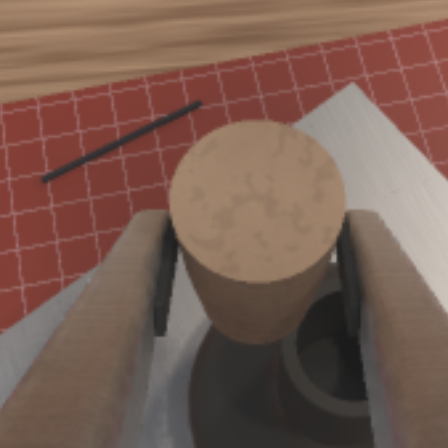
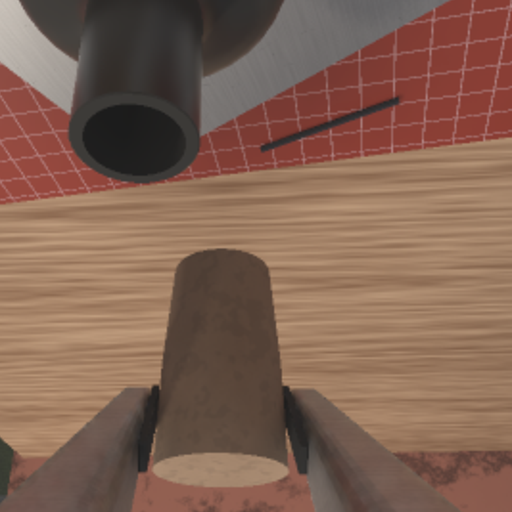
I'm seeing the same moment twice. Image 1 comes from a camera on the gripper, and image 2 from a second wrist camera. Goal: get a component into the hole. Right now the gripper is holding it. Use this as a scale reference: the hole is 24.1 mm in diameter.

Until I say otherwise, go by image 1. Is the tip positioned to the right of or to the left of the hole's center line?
left
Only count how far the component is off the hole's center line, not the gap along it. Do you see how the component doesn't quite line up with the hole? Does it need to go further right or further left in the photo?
It needs to go further right.
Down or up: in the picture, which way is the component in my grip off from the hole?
up
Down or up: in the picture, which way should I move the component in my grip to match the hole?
down
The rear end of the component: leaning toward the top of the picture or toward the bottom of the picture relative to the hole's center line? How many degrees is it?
0.8° up
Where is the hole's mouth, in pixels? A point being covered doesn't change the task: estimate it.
(352, 344)
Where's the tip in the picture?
(255, 290)
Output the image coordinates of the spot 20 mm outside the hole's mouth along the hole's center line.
(362, 319)
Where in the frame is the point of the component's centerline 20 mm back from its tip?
(256, 251)
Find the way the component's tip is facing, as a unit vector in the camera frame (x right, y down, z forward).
[-0.01, 0.43, 0.90]
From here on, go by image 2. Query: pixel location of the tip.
(222, 274)
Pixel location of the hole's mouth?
(134, 142)
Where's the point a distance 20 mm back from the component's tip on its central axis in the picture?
(221, 361)
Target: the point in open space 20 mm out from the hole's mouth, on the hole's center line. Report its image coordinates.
(128, 211)
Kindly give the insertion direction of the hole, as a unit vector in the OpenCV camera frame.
[0.01, -0.87, 0.49]
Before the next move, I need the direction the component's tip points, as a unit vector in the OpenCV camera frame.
[0.02, -0.88, 0.47]
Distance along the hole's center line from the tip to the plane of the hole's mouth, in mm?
35.2 mm
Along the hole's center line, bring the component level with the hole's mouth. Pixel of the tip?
(222, 146)
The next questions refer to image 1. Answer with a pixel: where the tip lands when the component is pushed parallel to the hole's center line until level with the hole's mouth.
(256, 338)
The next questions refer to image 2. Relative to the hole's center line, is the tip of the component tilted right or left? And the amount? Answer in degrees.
0.4° right
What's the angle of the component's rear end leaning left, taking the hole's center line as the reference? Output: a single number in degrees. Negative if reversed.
+0.4
